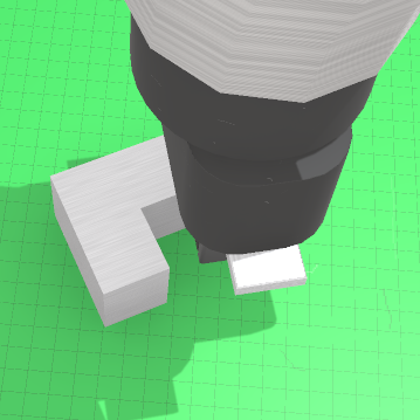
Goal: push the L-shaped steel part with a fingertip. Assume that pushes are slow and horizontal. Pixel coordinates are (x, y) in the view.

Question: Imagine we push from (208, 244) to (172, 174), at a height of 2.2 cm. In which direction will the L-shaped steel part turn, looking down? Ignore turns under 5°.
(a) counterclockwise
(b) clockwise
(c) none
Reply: a
